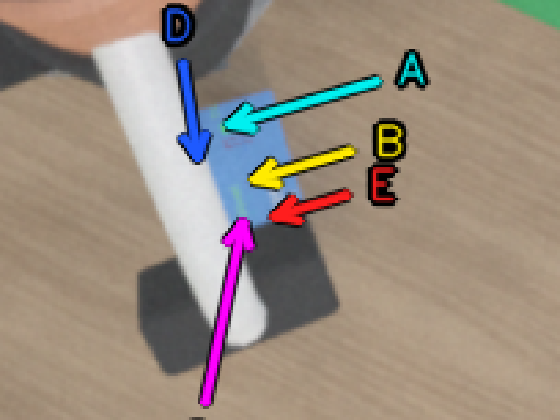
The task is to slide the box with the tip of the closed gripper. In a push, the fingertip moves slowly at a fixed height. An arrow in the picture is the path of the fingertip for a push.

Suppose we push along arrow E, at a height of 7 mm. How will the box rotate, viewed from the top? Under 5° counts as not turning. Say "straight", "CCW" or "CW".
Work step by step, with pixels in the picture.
The push goes from (346, 195) to (275, 216).
In the picture, it goes mostly left.
The center of mass is at (252, 180).
The push's line passes below the center of mass.
Pushing left, below the center of mass, turns it clockwise.
Answer: CW
